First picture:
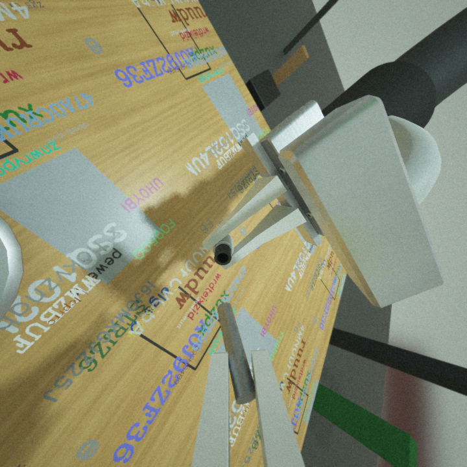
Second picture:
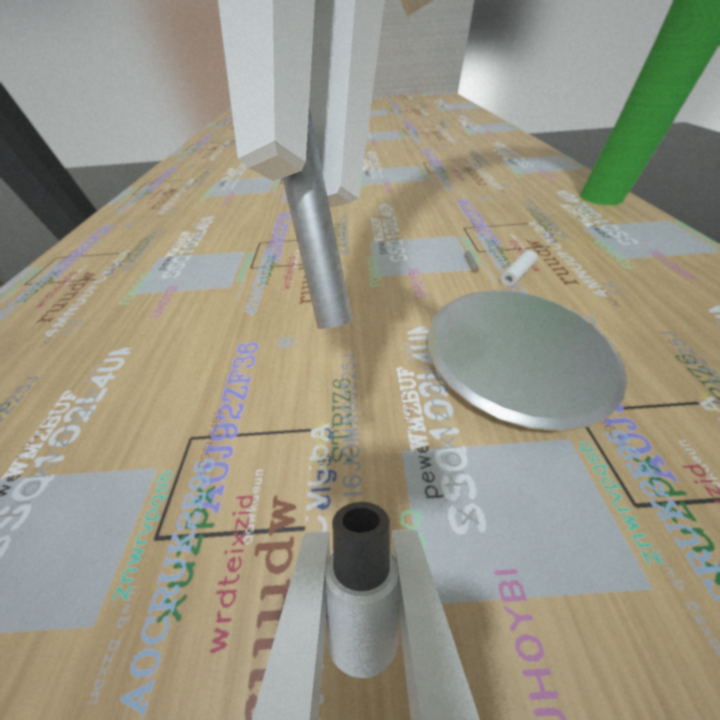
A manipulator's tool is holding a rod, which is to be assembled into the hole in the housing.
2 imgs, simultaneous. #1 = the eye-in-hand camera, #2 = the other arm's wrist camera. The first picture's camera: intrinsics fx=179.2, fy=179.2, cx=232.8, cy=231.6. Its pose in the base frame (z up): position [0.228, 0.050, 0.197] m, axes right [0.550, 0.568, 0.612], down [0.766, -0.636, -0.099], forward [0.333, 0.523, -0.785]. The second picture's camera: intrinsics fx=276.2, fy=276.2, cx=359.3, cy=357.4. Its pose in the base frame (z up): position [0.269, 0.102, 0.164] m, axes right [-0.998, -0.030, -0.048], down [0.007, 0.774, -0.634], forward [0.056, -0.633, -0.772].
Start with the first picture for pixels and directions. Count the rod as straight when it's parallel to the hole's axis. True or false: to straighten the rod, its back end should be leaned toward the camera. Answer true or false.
true
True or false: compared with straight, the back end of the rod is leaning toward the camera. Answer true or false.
false
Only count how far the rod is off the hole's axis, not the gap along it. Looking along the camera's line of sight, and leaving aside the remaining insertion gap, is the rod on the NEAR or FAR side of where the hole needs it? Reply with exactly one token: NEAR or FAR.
FAR
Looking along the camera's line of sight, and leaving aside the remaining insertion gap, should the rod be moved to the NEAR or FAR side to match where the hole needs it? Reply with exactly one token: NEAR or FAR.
NEAR
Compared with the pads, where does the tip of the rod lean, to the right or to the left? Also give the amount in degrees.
Left, 12°
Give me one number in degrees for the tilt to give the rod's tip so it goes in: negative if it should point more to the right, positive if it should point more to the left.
-12°
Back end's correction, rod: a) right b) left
b
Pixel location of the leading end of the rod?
(224, 307)
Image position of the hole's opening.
(222, 258)
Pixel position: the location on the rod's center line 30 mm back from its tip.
(245, 391)
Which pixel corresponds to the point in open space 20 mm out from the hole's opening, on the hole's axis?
(221, 278)
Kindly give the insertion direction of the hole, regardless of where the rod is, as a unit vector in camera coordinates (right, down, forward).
[-0.03, -0.38, 0.92]
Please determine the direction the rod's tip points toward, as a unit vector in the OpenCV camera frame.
[-0.24, -0.43, 0.87]
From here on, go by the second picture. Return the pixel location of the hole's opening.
(361, 518)
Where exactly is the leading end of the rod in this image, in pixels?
(335, 324)
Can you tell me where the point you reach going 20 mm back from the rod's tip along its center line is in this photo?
(307, 199)
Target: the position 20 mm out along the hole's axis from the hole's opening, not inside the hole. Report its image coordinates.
(359, 410)
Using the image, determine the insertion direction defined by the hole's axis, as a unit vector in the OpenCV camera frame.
[0.01, 0.99, 0.10]
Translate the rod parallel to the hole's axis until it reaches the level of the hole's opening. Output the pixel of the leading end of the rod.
(339, 513)
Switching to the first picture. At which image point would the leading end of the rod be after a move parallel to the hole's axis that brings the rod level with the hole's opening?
(225, 263)
